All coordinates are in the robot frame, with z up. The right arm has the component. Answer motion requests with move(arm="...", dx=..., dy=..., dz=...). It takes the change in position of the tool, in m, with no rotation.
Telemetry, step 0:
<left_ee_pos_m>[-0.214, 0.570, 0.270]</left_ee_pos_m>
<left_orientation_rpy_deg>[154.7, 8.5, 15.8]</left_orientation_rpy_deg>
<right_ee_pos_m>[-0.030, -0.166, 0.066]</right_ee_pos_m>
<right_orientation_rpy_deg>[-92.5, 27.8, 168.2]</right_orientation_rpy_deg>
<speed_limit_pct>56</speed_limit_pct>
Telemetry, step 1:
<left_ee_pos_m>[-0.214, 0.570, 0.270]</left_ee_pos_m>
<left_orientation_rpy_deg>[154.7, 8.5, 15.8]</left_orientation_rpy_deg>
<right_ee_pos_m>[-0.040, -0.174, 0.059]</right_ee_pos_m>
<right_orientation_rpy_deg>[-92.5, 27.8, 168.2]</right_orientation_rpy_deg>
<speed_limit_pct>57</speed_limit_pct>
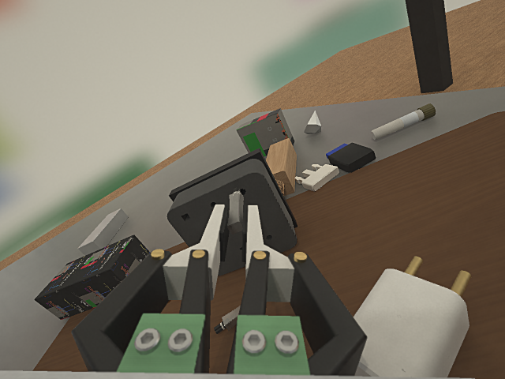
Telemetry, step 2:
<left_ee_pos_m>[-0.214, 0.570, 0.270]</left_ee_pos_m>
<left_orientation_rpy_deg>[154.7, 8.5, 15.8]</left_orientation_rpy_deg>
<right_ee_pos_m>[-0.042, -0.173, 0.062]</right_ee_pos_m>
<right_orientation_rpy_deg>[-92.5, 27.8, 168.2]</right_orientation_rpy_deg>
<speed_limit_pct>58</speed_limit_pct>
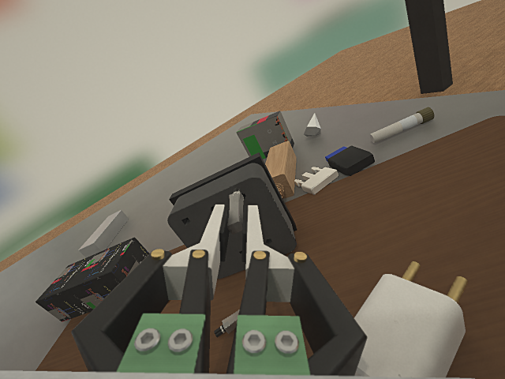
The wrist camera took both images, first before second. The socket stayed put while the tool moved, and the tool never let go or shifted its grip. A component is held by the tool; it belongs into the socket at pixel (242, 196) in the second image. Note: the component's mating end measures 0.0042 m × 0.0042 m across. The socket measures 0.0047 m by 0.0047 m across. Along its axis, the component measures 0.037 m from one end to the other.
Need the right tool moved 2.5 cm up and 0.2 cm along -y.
move(arm="right", dx=0.000, dy=-0.002, dz=0.025)
